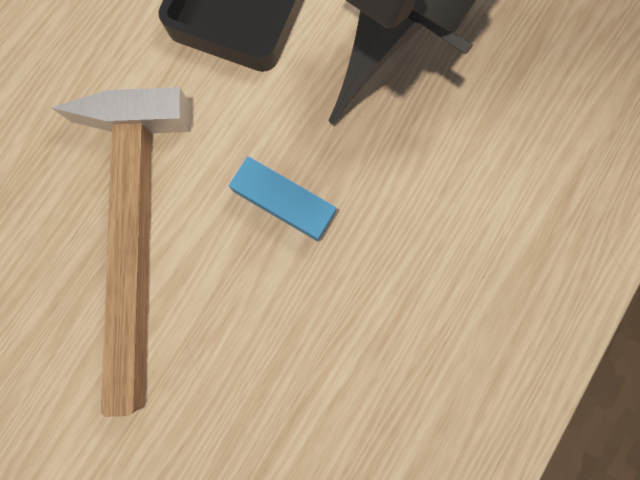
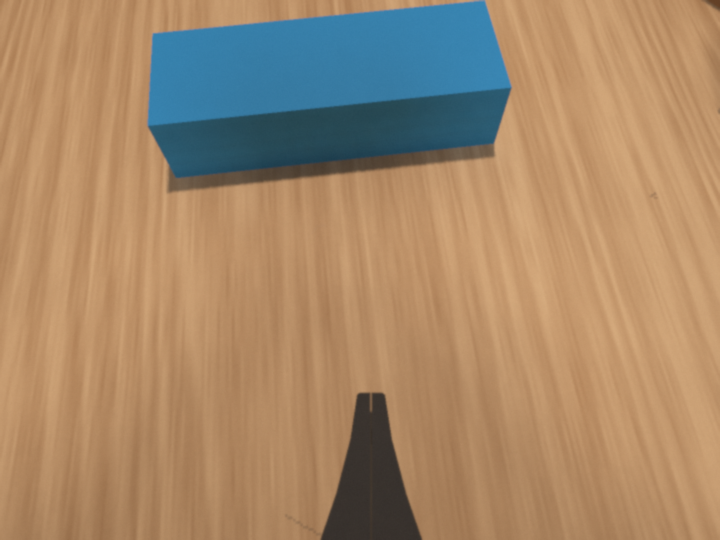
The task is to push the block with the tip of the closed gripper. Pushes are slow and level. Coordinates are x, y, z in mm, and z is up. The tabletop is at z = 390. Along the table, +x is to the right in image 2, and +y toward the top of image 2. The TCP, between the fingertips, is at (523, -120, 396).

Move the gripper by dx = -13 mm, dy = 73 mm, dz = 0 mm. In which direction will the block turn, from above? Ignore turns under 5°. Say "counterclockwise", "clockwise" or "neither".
clockwise

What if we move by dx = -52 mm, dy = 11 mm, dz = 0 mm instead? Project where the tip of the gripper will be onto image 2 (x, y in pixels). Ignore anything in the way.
(98, 343)
